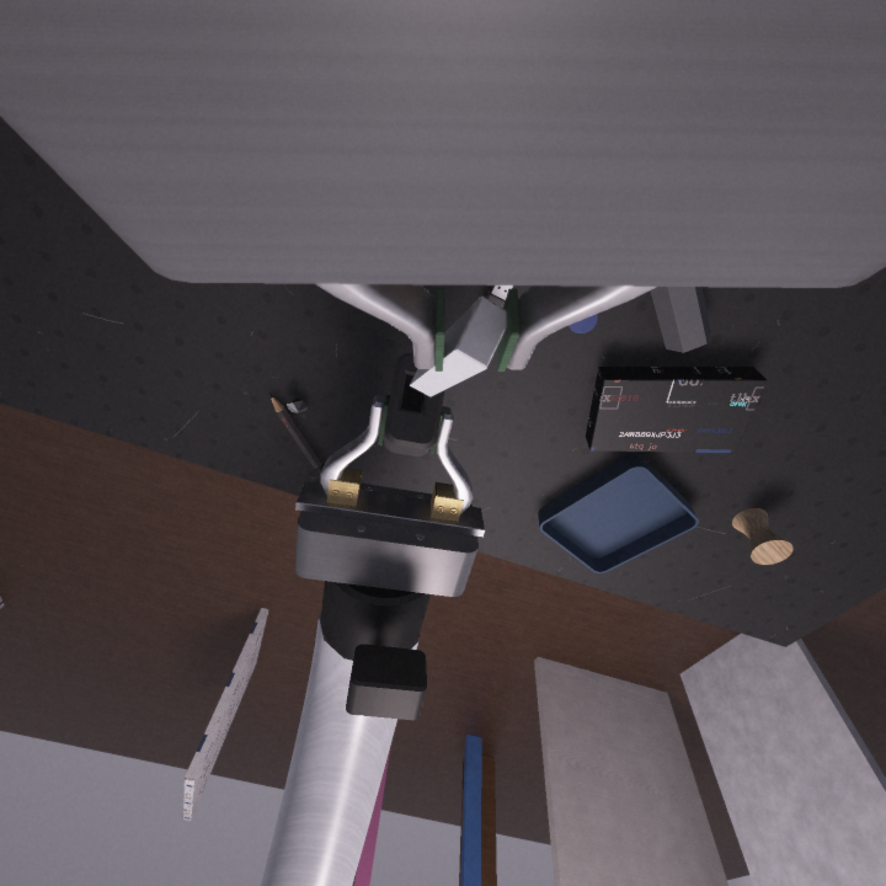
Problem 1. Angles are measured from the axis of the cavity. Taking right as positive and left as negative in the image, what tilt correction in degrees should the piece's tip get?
8°
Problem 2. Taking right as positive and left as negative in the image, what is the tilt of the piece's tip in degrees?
-8°
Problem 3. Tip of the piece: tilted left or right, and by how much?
Left by 8°
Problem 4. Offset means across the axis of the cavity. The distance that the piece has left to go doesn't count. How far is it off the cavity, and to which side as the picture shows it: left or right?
3.0 mm to the right
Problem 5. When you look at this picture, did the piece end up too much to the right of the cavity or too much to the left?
right
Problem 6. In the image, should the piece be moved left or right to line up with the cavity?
Left
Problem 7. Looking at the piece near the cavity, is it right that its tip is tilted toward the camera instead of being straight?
No
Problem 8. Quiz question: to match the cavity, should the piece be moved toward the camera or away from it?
Toward it
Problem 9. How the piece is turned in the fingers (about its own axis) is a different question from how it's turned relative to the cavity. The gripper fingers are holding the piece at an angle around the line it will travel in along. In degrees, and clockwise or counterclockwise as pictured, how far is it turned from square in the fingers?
27 degrees, clockwise
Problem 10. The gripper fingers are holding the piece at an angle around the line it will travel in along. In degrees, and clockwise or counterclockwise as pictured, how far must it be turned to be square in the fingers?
27 degrees, counterclockwise
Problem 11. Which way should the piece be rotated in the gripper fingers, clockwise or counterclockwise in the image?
Counterclockwise
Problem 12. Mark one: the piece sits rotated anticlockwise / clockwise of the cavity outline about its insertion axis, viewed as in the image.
clockwise
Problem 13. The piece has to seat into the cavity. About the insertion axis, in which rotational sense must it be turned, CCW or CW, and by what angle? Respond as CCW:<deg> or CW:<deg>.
CCW:17
